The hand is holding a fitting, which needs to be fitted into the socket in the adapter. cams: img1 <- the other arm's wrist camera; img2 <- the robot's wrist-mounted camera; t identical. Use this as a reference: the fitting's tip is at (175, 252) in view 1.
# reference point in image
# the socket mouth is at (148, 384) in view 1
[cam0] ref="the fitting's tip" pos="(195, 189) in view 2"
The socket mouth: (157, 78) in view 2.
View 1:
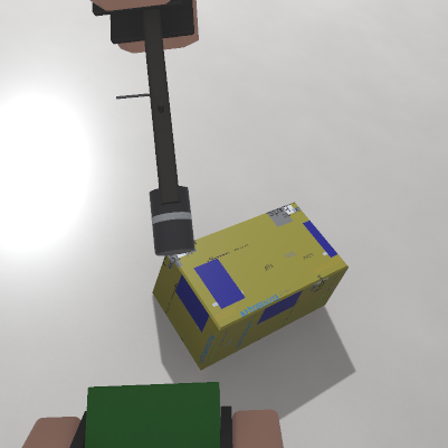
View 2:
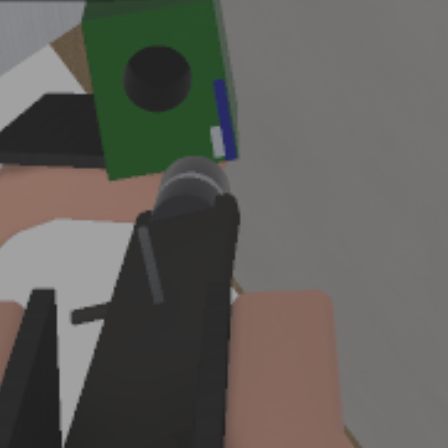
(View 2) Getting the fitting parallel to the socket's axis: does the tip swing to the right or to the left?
Left

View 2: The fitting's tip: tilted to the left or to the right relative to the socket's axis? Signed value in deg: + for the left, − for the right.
-4

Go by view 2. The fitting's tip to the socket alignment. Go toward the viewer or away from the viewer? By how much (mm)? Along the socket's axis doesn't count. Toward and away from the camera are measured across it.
Toward, 2.8 mm

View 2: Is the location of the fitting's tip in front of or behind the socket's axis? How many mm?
Behind, 2.8 mm

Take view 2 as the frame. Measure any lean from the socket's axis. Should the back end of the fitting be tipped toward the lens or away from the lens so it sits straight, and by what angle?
Away from the lens, 5°

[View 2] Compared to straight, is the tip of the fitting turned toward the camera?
No

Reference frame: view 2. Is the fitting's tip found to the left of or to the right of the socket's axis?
Right

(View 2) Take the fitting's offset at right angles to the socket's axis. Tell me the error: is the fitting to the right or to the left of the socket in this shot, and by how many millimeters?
To the right, 4.8 millimeters
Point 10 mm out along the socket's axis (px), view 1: (149, 317)
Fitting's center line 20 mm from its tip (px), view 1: (163, 141)
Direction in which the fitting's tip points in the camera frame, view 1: [0.14, 0.94, -0.33]
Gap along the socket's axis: 20.9 mm
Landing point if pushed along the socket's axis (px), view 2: (197, 105)
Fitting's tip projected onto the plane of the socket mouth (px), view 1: (174, 383)

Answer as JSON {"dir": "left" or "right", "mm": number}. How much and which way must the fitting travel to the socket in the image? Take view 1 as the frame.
{"dir": "left", "mm": 4.1}

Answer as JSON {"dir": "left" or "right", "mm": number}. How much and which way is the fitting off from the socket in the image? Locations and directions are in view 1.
{"dir": "right", "mm": 4.1}
